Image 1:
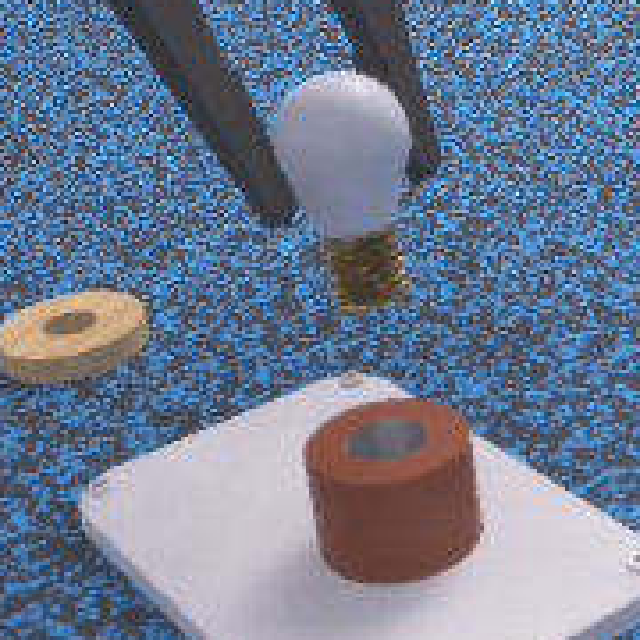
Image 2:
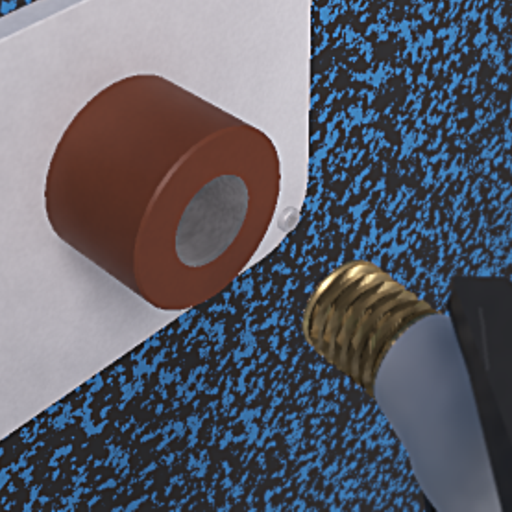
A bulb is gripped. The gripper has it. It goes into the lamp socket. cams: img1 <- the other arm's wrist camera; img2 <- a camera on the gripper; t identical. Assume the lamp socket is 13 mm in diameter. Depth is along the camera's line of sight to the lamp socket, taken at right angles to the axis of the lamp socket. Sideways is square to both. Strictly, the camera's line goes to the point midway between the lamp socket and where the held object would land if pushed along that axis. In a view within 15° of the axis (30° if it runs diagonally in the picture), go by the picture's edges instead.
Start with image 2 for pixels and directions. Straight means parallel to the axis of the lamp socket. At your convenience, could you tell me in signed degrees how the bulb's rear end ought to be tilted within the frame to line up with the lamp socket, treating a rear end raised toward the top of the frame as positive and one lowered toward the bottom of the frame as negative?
+5°

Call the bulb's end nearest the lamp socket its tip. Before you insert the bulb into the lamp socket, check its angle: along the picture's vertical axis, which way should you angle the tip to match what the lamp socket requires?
Down

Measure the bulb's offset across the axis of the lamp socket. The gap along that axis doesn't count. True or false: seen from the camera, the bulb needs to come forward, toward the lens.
False

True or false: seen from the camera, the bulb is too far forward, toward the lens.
True

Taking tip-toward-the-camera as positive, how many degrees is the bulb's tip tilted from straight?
-5 degrees

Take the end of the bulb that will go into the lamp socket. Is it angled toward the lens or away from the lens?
Away from the lens

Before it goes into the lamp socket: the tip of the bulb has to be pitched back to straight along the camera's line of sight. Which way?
Toward the lens
